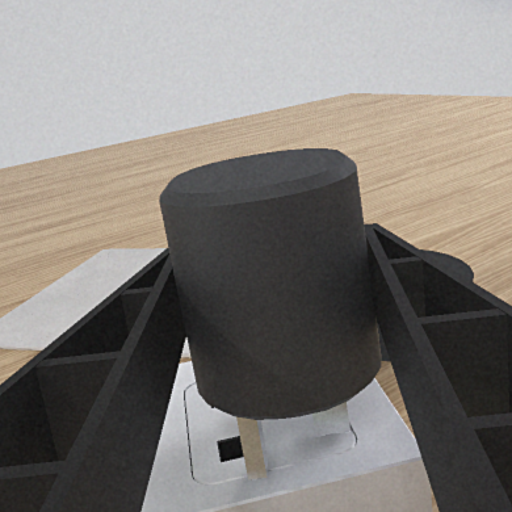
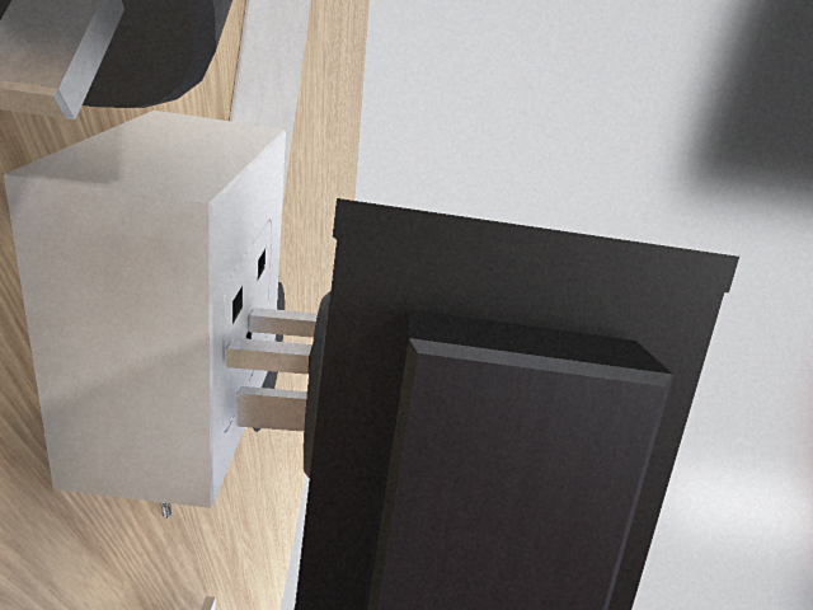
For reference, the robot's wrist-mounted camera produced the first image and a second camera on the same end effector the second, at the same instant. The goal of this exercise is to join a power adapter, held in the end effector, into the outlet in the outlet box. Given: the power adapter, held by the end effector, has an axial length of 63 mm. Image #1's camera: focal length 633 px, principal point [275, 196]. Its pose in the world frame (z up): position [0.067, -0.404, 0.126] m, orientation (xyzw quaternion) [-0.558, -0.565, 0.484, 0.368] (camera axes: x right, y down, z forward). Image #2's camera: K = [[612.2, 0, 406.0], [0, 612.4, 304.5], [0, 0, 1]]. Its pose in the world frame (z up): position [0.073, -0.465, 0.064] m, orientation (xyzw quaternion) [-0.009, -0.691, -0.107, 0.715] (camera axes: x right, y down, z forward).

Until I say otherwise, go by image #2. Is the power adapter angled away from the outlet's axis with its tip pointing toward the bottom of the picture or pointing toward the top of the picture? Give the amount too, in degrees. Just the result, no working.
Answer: Down, 2 degrees
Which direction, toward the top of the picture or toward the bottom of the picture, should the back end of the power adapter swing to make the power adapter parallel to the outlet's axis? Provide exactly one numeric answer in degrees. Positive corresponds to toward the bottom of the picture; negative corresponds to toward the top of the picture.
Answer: 2
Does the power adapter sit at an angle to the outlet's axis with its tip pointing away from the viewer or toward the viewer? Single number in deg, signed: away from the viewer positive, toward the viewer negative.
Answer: -1
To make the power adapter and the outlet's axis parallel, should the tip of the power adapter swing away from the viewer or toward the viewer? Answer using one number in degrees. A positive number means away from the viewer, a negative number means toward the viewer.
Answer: 1
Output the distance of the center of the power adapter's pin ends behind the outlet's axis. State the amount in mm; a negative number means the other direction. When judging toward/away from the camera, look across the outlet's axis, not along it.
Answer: -8
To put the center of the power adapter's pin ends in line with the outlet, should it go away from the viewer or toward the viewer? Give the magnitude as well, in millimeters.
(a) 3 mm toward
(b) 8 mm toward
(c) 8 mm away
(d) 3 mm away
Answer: c
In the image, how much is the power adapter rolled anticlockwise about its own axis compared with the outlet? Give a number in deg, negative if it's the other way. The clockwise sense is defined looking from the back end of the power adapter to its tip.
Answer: -11
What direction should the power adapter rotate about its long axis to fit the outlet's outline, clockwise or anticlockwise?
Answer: Anticlockwise
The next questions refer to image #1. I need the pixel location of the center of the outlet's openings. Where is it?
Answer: [262, 412]
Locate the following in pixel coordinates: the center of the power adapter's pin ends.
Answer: [300, 434]
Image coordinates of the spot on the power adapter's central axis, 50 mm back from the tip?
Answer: [266, 229]
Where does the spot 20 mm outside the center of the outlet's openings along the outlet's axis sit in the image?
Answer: [252, 341]
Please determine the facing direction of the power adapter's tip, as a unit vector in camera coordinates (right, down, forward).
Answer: [0.15, 0.96, 0.22]
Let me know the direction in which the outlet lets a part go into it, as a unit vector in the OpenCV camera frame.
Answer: [0.12, 0.96, 0.26]
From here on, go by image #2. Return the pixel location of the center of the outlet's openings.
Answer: [249, 319]
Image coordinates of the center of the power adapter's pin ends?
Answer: [238, 375]
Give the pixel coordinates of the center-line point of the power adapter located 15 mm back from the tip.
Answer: [306, 380]
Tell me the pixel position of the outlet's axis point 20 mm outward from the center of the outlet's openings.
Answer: [334, 330]
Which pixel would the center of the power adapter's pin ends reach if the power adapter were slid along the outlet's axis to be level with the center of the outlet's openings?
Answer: [233, 374]
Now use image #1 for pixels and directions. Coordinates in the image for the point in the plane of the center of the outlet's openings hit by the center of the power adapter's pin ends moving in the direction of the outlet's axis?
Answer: [301, 438]
